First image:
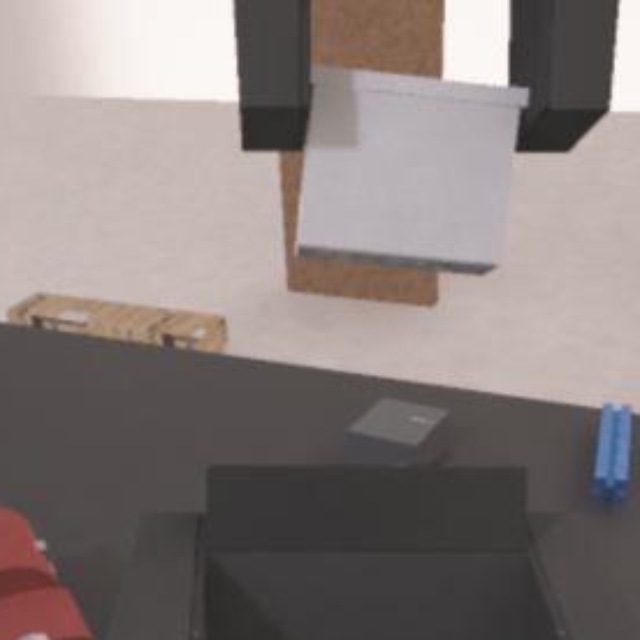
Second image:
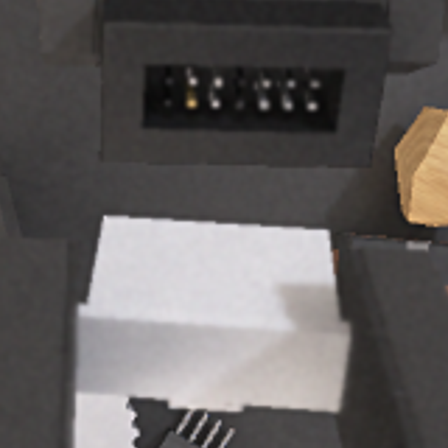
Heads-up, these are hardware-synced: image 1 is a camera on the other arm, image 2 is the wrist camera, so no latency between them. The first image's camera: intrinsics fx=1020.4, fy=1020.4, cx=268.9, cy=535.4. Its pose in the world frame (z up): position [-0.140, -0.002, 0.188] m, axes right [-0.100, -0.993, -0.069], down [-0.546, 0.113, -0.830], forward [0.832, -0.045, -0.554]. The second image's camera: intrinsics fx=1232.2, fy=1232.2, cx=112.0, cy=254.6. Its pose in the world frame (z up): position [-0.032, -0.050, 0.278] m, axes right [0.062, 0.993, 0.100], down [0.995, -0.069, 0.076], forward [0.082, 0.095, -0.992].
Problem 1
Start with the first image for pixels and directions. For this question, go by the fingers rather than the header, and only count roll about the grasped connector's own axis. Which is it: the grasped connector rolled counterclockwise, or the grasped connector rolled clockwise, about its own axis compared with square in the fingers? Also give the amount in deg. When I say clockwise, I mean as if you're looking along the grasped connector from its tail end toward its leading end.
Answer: 0.7° counterclockwise
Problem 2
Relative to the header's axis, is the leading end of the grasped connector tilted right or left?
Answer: Left
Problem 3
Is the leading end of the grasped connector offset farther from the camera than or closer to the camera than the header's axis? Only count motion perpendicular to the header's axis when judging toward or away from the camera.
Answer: Farther
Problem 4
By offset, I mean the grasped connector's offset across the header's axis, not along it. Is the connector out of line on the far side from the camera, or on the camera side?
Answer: On the far side from the camera, 7.3 mm.
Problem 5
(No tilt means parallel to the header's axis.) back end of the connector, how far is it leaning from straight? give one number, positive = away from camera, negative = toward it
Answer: -2.2°
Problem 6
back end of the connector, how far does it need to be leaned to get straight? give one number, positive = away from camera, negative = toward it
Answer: +2.2°
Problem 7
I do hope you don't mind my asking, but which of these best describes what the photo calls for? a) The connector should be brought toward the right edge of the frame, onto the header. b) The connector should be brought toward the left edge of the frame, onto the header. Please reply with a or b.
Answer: b
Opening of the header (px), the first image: (358, 465)
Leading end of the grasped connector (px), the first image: (394, 262)
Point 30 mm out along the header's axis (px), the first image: (360, 202)
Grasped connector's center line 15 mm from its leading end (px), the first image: (408, 134)
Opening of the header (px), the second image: (242, 99)
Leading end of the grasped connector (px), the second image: (213, 255)
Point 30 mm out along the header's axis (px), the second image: (269, 231)
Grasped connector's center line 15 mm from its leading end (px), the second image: (210, 333)
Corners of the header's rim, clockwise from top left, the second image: (144, 63), (346, 68), (336, 133), (141, 129)
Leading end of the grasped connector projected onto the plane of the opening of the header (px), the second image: (198, 146)
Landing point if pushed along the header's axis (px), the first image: (392, 465)
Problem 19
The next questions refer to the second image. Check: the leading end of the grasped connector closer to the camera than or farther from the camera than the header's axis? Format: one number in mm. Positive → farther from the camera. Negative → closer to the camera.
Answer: 5.5
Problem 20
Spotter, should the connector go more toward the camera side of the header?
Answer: Yes
